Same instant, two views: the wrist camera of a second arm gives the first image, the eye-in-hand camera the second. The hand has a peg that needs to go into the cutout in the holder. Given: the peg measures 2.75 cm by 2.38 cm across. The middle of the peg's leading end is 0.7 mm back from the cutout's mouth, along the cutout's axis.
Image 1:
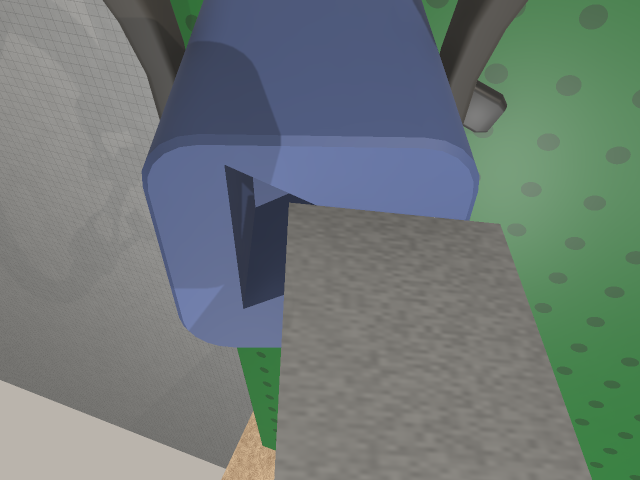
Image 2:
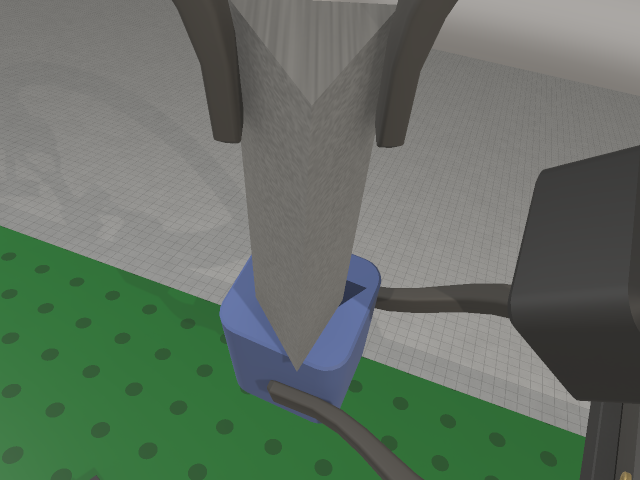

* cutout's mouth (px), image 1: (295, 247)
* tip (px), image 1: (383, 255)
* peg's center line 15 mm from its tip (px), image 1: (394, 349)
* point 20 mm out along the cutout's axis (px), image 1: (289, 380)
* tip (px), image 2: (298, 321)
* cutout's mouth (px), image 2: (316, 292)
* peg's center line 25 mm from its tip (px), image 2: (300, 283)
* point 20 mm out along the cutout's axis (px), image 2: (318, 259)
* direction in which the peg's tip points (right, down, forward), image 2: [-0.05, 0.56, 0.82]
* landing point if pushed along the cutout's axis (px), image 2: (298, 322)
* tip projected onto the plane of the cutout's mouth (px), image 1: (382, 252)
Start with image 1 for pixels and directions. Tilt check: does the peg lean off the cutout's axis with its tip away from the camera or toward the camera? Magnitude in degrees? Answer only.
1° away
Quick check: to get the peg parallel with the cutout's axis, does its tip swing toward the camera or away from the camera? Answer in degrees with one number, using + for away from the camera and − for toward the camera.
-1
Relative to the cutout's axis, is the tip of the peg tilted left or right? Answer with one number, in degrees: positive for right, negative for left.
0
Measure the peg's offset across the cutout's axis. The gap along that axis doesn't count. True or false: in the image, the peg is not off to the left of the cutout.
True
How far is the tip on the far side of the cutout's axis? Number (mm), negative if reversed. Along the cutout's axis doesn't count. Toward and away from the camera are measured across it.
1.6
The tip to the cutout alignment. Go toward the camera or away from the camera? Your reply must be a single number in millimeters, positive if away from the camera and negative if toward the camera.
-1.6
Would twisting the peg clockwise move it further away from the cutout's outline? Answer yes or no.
No
